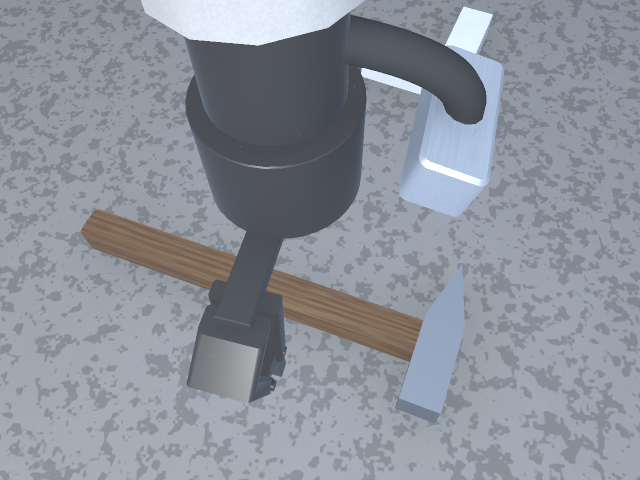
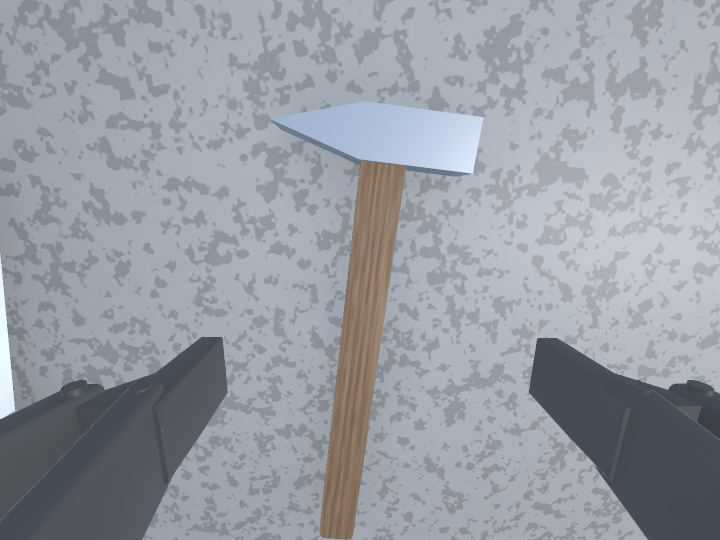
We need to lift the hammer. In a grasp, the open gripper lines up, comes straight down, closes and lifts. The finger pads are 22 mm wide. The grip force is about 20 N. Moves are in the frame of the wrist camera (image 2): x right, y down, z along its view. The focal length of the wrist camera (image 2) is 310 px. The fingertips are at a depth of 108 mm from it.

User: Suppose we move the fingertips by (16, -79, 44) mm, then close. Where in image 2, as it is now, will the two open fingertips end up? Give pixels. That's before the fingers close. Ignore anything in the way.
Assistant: (297, 174) and (515, 177)

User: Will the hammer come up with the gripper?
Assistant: Yes

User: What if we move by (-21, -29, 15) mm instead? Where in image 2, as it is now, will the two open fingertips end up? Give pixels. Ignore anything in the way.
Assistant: (188, 279) and (459, 281)

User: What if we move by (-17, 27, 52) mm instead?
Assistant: (235, 386) and (443, 386)
